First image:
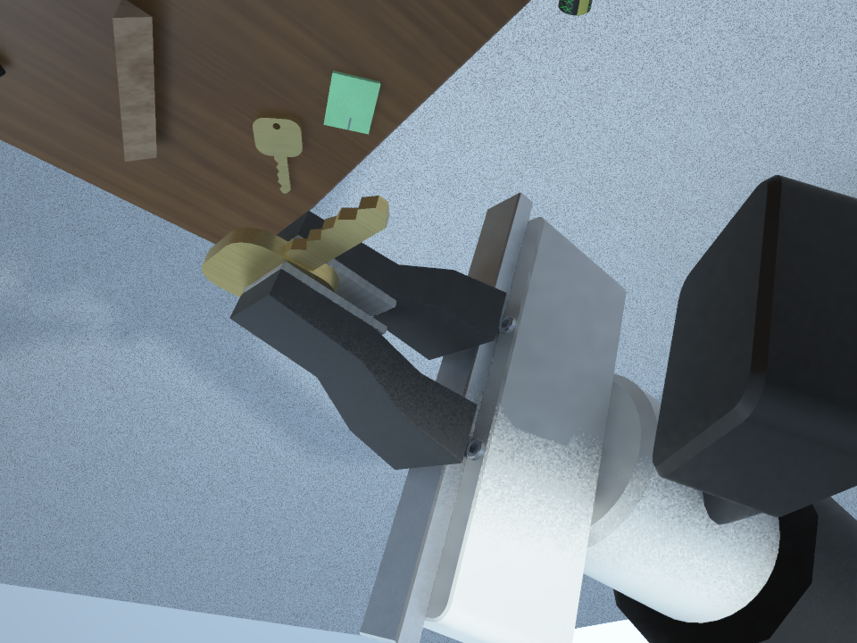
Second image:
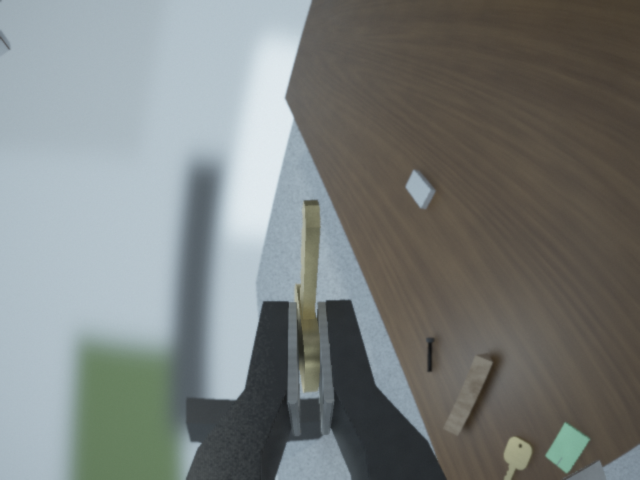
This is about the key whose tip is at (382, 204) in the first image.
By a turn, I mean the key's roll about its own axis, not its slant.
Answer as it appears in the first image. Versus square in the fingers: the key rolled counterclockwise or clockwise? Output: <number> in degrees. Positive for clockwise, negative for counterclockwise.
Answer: -5

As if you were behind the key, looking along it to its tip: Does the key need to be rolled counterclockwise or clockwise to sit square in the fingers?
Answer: Counterclockwise

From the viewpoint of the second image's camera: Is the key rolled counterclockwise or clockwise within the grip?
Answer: Counterclockwise

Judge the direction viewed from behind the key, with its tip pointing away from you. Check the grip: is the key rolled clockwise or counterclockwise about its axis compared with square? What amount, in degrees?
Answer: Clockwise, 5 deg
